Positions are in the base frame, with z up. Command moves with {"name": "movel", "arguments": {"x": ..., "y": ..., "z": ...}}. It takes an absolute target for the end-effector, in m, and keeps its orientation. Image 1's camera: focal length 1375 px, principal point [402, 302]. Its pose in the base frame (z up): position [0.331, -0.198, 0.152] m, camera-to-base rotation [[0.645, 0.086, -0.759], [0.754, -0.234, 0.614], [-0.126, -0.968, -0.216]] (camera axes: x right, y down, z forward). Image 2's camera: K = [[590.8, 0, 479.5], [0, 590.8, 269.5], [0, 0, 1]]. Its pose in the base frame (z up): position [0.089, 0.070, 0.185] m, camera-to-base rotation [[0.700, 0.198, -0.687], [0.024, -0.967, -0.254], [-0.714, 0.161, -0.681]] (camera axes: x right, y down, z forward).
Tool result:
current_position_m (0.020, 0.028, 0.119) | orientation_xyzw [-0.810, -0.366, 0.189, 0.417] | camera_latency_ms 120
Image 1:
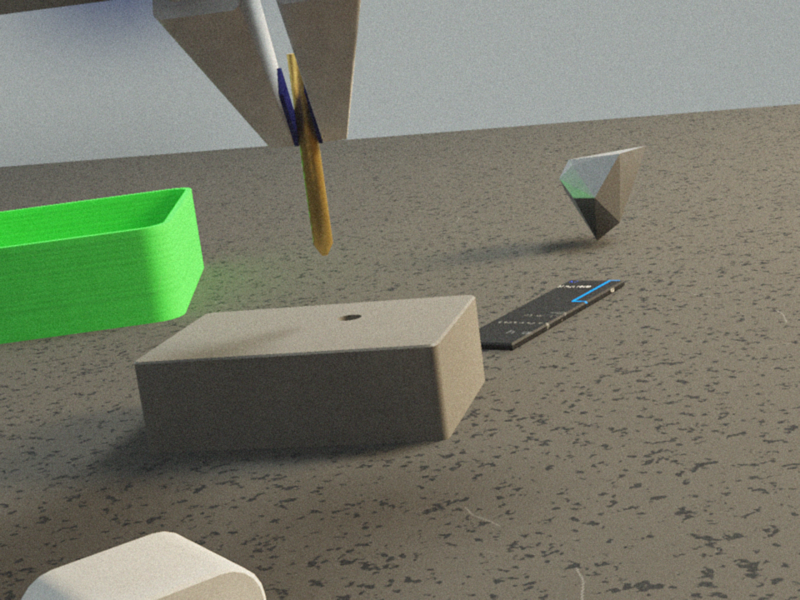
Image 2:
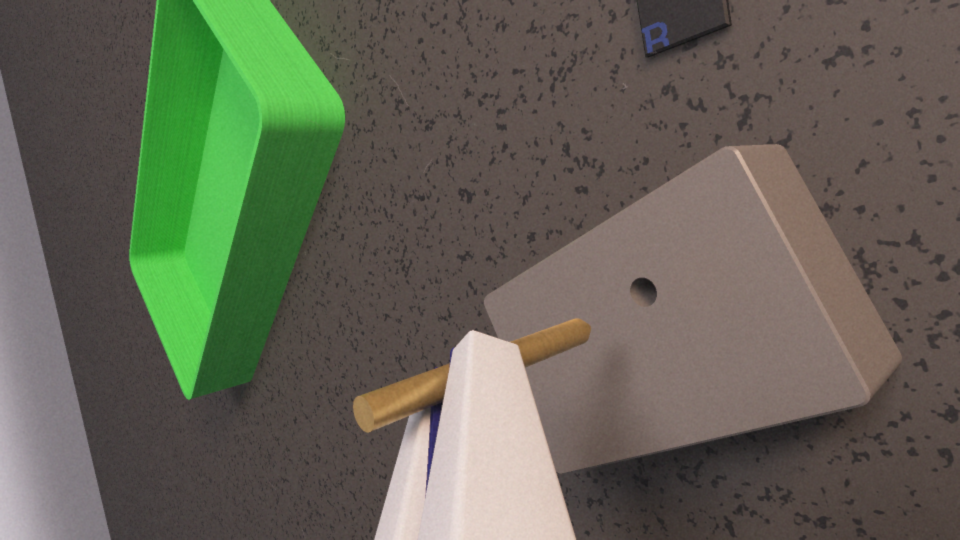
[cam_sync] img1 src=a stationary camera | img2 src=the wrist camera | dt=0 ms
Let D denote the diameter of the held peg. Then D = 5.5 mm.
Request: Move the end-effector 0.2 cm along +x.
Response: {"name": "movel", "arguments": {"x": 0.022, "y": 0.028, "z": 0.119}}
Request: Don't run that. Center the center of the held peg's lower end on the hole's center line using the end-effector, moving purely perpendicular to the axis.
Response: {"name": "movel", "arguments": {"x": 0.021, "y": 0.033, "z": 0.119}}
